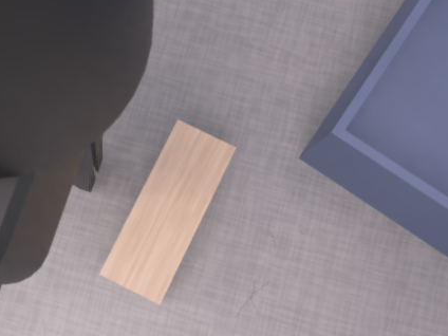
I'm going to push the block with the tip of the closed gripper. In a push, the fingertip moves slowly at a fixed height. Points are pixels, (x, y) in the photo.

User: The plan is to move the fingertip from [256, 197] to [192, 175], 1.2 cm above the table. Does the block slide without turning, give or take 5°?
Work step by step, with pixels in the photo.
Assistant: In the photo, it goes mostly left.
The center of mass is at [168, 213].
The push's line passes above the center of mass.
Pushing left, above the center of mass, turns it counterclockwise.
Answer: No.
